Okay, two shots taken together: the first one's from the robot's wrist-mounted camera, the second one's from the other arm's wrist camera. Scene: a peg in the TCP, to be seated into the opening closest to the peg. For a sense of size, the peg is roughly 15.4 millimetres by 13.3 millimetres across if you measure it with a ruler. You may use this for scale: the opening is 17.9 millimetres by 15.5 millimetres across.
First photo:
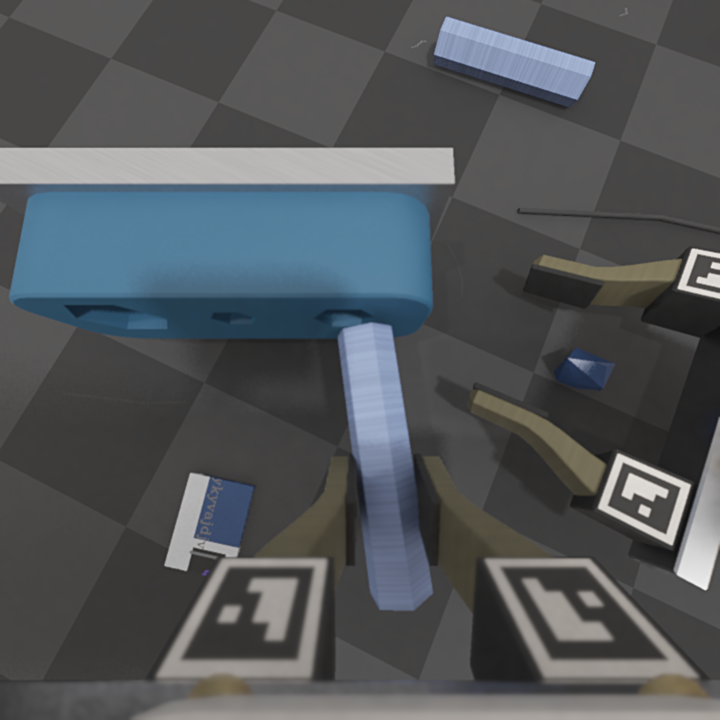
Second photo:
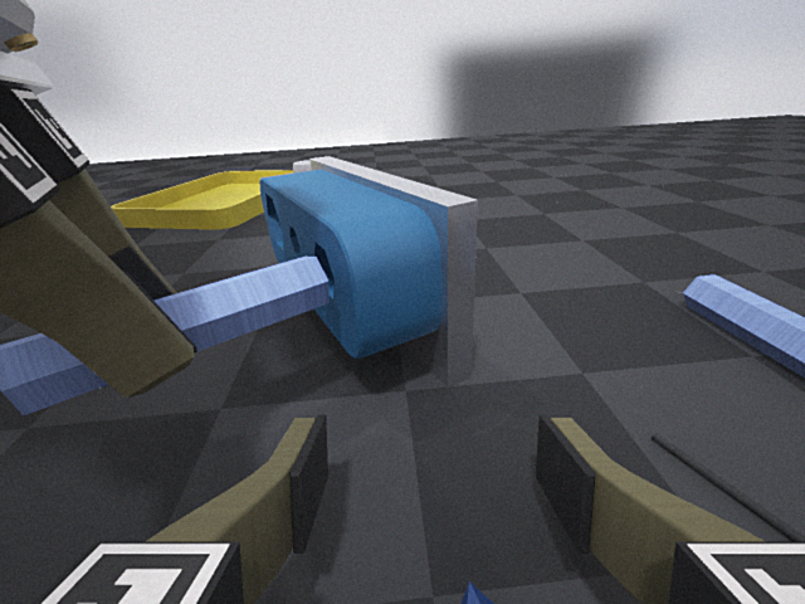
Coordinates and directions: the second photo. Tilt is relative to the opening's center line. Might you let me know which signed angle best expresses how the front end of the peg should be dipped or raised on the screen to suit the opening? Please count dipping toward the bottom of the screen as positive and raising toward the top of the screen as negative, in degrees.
+3°
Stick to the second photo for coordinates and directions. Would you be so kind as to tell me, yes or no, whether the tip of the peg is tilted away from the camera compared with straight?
Yes
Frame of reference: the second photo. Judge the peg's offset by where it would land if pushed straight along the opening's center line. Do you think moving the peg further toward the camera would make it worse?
Yes
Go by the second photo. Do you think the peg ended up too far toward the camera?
Yes
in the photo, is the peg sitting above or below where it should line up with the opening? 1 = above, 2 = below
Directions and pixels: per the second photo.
2
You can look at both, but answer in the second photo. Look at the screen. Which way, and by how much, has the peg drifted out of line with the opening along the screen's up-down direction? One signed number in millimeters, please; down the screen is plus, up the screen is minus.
+2.0 mm
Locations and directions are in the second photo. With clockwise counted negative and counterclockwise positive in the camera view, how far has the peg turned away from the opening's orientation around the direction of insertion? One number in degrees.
+15°
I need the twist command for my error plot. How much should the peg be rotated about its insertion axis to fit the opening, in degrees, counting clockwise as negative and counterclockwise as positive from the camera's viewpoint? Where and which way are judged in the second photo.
-15°
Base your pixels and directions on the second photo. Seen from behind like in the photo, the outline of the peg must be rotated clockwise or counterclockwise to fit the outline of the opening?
clockwise
